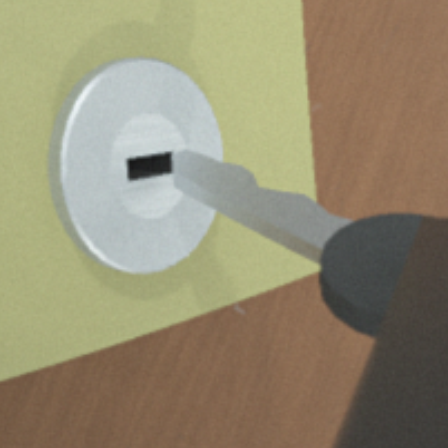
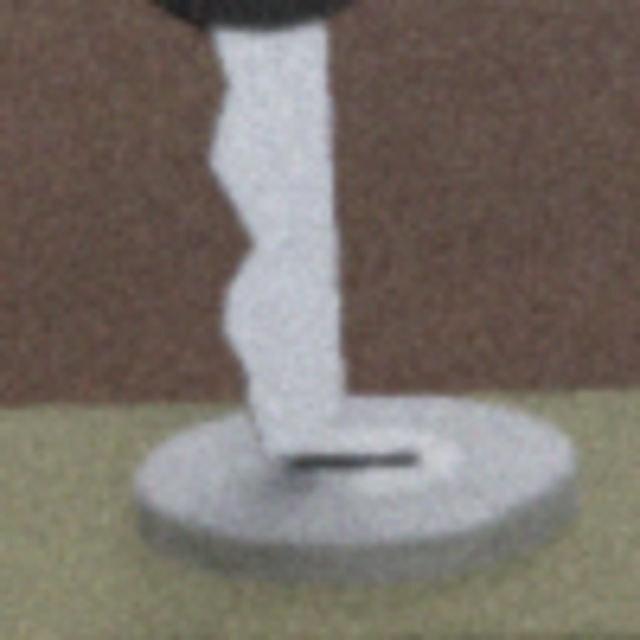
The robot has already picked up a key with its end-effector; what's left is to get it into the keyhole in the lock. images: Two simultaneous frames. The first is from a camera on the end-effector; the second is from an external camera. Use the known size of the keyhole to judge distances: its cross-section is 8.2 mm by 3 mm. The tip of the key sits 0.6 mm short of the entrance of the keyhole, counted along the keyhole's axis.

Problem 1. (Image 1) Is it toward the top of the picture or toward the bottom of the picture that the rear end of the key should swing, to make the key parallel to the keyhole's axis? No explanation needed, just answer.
Up
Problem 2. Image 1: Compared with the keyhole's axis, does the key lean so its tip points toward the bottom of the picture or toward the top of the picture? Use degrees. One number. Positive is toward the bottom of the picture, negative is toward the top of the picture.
-19
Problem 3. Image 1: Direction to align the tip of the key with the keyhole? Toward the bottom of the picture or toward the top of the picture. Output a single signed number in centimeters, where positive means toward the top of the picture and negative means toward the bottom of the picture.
-0.10
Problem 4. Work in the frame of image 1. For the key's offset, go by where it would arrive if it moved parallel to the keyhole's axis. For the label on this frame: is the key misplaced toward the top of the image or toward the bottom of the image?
Top
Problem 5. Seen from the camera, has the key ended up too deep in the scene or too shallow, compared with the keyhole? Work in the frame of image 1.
Too deep
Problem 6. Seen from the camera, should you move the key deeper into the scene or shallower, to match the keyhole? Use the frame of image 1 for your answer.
Shallower
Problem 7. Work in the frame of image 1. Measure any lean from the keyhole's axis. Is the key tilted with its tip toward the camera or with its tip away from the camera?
It's tilted 5° with its tip toward the camera.
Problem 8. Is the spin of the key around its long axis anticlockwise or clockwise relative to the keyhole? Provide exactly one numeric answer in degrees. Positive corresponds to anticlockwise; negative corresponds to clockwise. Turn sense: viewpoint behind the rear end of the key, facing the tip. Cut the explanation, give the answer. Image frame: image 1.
15
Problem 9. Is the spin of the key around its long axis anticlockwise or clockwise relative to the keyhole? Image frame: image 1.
Anticlockwise
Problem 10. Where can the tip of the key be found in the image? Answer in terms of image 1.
(178, 160)
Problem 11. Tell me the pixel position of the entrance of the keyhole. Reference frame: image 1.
(150, 166)
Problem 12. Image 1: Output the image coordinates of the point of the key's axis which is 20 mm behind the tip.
(293, 219)
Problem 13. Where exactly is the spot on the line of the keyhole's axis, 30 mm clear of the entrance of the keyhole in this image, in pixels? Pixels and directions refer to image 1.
(335, 175)
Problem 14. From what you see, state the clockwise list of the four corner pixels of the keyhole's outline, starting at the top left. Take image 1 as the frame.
(125, 158), (172, 150), (174, 173), (127, 181)
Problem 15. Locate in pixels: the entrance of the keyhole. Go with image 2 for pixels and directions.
(354, 462)
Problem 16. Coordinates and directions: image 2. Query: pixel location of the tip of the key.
(283, 456)
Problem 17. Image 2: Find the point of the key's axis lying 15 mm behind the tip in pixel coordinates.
(271, 220)
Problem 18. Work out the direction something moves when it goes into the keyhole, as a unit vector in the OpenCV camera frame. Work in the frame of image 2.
[0.08, 0.95, 0.30]
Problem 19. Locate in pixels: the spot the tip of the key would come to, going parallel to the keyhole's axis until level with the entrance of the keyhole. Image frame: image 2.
(283, 465)
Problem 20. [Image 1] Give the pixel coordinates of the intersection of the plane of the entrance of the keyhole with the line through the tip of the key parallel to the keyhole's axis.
(175, 159)
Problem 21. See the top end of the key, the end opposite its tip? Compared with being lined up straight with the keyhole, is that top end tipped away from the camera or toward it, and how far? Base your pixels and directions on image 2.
Away from the camera, 20 degrees.
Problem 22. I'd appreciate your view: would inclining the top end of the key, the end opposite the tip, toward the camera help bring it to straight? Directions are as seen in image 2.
Yes
